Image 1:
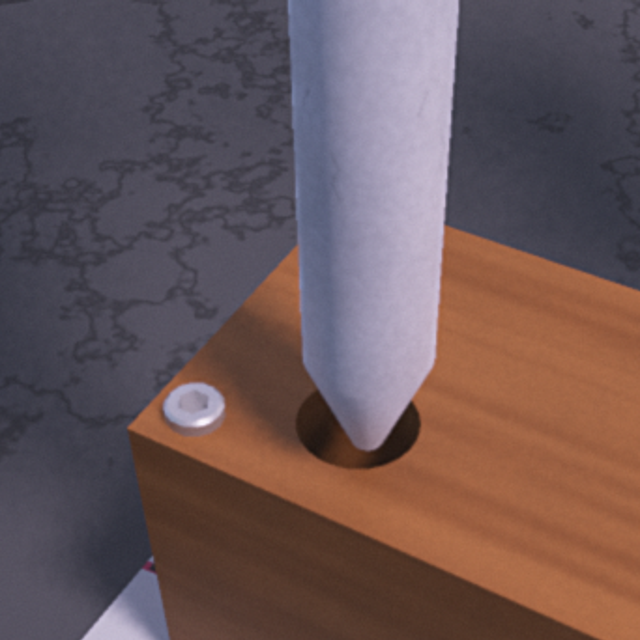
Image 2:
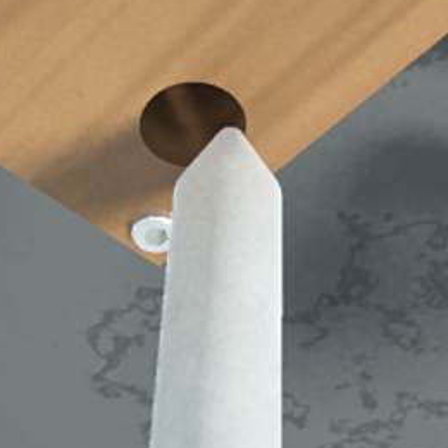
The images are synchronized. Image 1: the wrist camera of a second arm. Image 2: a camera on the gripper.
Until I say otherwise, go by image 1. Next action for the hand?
Swing the held part's tail end 3 degrees toward the viewer, pivoting on its tip. Shift the held part 1.1 mm to the left and 4.7 mm away from the viewer. Then slide it straight in.
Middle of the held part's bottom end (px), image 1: [367, 439]
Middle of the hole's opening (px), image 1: [358, 422]
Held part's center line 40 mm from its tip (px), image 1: [372, 86]
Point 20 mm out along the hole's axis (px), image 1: [361, 281]
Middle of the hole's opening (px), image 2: [192, 126]
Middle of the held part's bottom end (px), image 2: [230, 137]
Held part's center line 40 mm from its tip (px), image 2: [219, 372]
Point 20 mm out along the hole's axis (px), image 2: [194, 230]
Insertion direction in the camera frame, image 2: [0.00, -0.73, 0.68]
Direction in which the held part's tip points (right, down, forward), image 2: [0.06, -0.73, 0.68]
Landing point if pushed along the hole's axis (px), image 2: [229, 126]
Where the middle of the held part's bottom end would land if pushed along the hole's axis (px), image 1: [366, 454]
